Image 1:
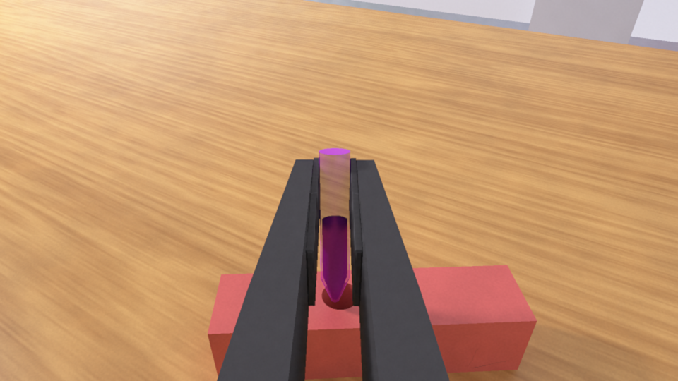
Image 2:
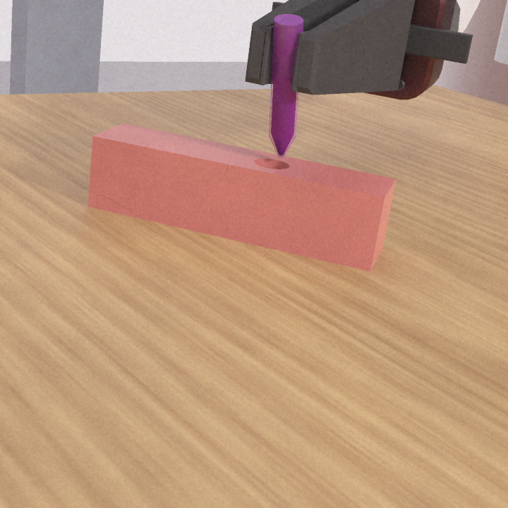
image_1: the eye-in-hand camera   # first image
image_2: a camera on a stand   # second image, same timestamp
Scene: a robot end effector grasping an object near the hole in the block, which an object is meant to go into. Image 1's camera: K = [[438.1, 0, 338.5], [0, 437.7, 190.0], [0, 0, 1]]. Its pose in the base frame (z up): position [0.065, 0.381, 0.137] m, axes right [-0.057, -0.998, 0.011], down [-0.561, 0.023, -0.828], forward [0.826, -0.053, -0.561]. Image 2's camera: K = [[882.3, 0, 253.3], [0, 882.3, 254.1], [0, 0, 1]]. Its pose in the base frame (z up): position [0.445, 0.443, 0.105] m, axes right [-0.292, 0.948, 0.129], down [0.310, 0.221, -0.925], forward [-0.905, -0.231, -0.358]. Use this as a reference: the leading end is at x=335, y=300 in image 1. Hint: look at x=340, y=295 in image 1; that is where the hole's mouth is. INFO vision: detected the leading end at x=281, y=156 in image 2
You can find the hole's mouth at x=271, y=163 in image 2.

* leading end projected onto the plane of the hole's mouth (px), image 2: x=280, y=162
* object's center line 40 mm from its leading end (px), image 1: x=334, y=179
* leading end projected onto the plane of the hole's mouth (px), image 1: x=335, y=305
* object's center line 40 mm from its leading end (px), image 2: x=287, y=45
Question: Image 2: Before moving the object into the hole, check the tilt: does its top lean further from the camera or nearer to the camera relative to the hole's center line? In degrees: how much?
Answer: nearer, 16.6°
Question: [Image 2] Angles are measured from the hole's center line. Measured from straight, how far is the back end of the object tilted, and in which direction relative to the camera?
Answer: 16.6°, toward the camera
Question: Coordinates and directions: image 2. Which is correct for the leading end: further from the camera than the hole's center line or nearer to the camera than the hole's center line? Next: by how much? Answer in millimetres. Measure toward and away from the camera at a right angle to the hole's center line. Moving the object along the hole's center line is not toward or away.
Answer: further, 3 mm
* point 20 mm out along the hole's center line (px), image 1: x=340, y=249
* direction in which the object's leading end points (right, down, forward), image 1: [0.00, 0.96, 0.29]
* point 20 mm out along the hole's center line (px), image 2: x=279, y=105
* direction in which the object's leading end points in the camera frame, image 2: [-0.03, 0.79, 0.61]
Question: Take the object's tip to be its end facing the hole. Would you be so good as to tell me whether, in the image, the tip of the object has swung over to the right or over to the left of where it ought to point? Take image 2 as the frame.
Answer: It has swung 4.3° over to the right.
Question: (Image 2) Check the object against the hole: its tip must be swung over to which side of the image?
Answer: Left
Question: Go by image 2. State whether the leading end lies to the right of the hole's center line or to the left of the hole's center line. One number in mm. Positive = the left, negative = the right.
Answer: -3
